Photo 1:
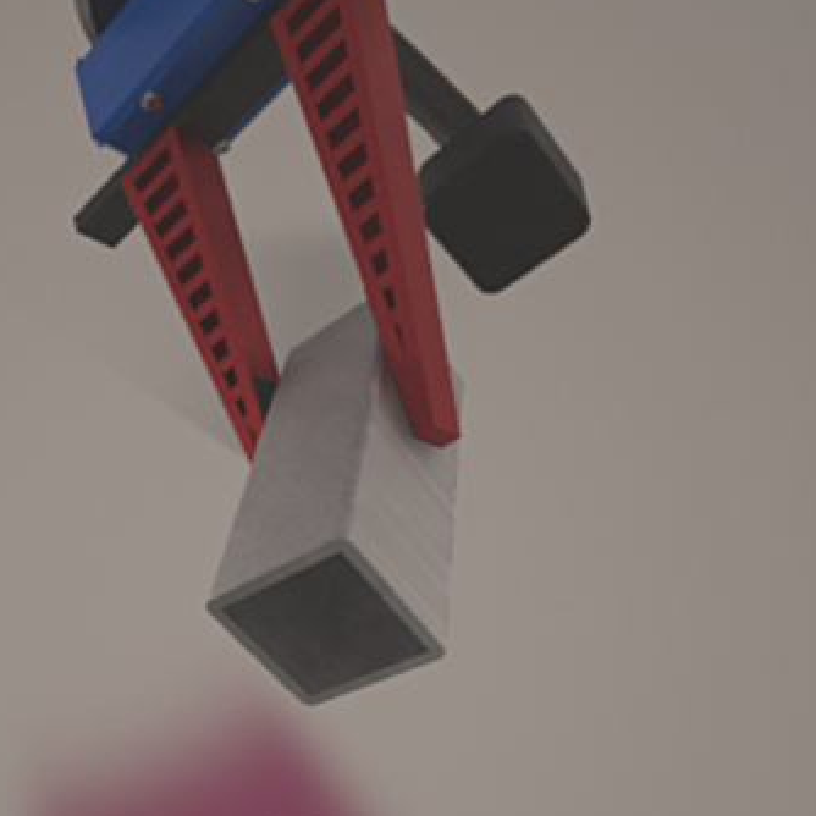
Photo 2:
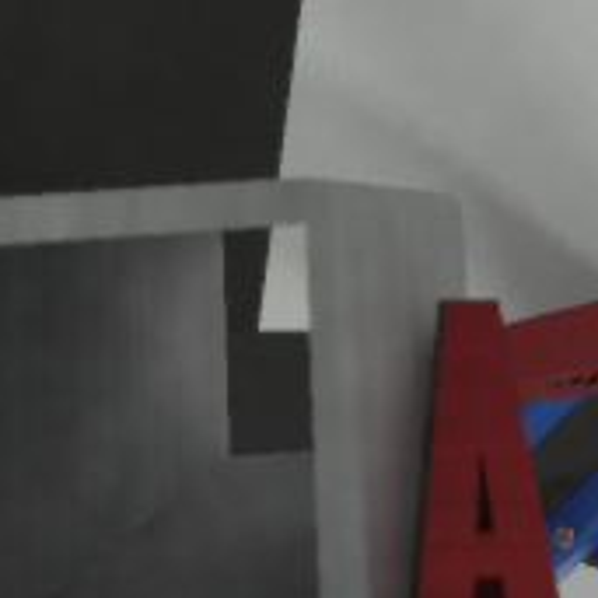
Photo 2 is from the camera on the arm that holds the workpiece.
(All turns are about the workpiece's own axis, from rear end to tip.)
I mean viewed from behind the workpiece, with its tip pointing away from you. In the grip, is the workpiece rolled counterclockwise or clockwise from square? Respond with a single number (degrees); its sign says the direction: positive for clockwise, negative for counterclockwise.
-3.8
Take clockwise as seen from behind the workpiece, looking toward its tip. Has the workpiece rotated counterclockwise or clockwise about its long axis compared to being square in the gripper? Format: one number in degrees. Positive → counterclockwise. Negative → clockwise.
3.8
